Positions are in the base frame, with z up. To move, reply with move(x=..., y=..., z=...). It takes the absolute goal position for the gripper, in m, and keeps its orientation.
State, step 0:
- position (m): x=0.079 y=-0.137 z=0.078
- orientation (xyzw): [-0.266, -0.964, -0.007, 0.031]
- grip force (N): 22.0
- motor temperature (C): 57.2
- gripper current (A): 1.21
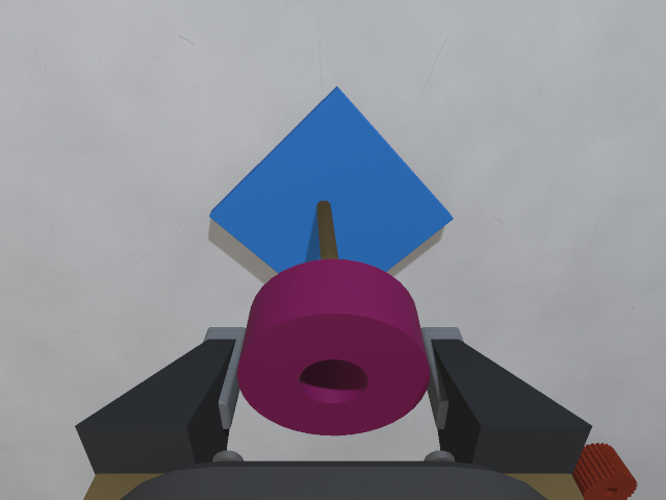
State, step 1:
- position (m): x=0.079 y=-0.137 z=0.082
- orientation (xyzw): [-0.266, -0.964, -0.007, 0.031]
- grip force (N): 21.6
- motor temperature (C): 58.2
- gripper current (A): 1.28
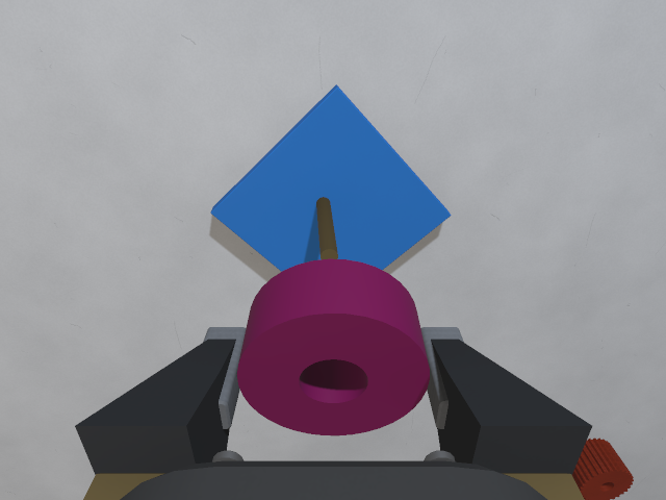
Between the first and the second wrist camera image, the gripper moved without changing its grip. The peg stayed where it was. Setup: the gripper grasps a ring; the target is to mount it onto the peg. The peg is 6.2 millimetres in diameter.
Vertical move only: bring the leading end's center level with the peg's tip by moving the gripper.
move(x=0.079, y=-0.137, z=0.045)
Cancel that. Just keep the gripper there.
move(x=0.079, y=-0.137, z=0.082)
